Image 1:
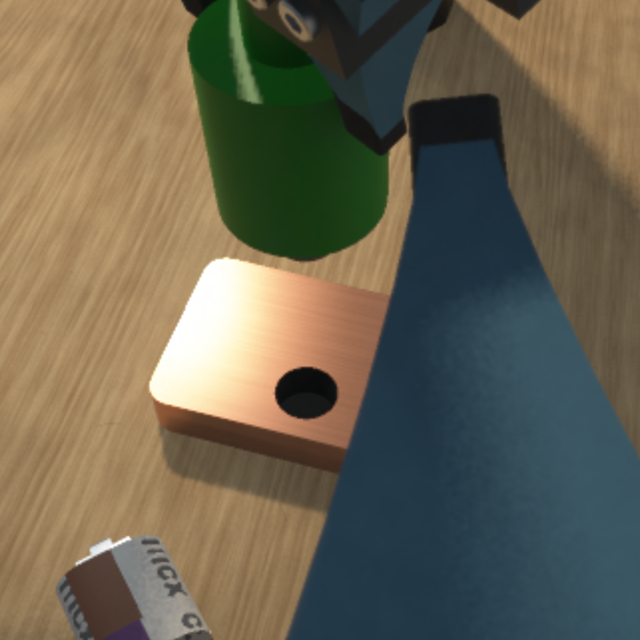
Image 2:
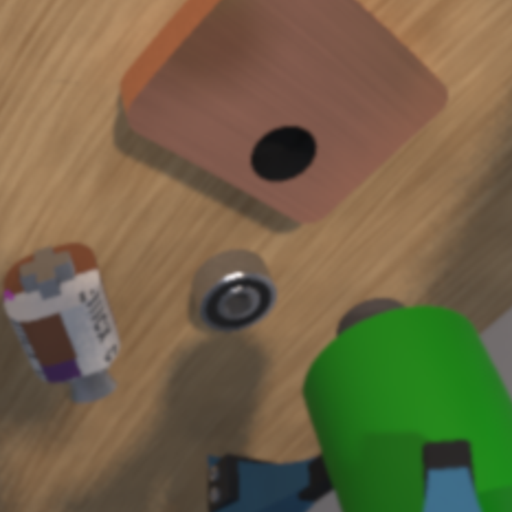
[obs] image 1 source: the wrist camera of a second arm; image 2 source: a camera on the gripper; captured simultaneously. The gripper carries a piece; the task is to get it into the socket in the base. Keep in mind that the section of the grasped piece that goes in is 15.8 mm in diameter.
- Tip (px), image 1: [306, 236]
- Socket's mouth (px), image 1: [306, 392]
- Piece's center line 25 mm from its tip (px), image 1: [299, 151]
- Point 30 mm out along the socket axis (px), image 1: [306, 326]
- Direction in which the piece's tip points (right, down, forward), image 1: [0.00, 0.56, 0.83]
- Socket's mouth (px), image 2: [284, 154]
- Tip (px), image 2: [371, 323]
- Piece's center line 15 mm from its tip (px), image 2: [395, 378]
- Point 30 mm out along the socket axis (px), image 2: [321, 223]
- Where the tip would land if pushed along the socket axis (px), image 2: [283, 155]
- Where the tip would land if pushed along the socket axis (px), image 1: [306, 393]
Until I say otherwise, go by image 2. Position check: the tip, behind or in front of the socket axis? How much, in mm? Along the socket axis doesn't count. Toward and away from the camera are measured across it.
0.2 mm behind
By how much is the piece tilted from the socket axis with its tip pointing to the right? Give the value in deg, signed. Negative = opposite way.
3
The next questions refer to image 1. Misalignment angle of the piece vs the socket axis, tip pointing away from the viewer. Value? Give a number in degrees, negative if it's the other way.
1
